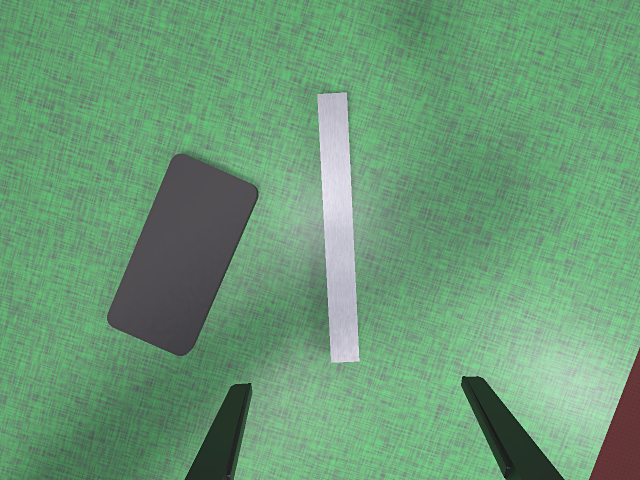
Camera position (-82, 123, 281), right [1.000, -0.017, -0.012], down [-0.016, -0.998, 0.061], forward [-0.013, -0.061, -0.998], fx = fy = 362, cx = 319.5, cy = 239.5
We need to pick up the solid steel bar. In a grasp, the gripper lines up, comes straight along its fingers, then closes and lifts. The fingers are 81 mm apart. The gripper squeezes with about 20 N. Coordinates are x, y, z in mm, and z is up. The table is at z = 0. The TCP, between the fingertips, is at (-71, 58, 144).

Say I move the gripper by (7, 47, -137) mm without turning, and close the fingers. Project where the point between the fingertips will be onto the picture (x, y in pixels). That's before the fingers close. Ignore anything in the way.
(348, 240)

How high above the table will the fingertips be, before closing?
8 mm

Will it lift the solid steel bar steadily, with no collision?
Yes

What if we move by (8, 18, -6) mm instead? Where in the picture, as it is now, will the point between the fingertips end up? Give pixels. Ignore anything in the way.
(374, 334)

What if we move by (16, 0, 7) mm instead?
(402, 391)
